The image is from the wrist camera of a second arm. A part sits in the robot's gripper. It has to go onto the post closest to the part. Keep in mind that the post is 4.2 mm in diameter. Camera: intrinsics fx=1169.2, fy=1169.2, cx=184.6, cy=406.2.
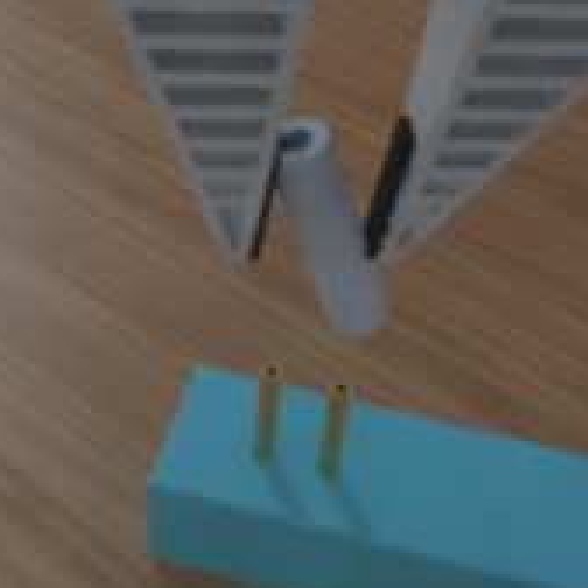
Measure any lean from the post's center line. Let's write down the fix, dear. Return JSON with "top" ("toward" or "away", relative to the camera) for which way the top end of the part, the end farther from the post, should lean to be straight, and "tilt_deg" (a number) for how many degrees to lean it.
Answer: {"top": "away", "tilt_deg": 6.5}
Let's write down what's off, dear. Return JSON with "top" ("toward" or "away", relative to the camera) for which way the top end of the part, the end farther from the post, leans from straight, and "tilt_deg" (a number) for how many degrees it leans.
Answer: {"top": "toward", "tilt_deg": 6.5}
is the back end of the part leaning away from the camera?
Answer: no
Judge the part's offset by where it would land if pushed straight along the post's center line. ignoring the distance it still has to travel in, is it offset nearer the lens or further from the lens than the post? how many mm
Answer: further from the lens, 1.4 mm
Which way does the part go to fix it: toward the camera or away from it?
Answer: Toward the camera, 1.4 mm.
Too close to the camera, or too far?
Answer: Too far.
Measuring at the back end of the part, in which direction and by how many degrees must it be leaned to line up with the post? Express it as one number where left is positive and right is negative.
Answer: -19.6°
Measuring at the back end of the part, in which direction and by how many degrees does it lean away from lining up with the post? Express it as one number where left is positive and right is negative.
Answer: +19.6°
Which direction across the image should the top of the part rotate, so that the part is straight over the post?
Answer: Right
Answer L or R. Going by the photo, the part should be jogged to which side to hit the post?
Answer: L
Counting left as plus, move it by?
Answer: 1.0 mm
